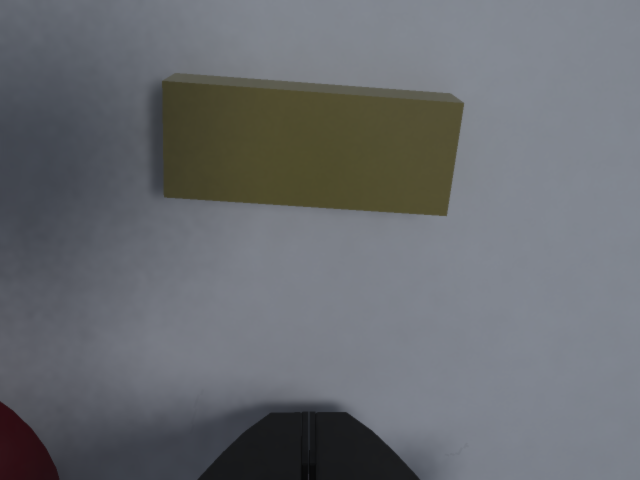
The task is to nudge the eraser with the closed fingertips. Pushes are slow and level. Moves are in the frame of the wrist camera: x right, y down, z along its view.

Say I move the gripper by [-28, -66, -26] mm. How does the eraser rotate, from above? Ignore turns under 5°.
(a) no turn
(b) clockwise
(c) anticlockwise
b

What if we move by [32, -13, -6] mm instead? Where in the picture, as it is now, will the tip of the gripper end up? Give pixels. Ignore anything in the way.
[463, 372]
